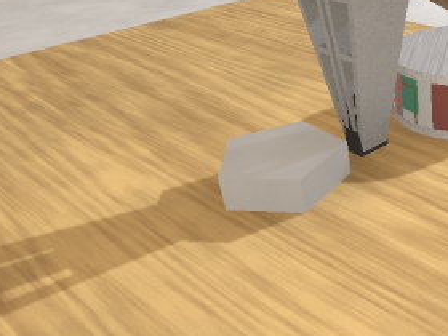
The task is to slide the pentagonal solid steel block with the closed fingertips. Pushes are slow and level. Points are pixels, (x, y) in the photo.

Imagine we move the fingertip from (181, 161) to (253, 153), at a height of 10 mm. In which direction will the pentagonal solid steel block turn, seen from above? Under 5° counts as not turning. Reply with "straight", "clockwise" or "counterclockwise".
clockwise
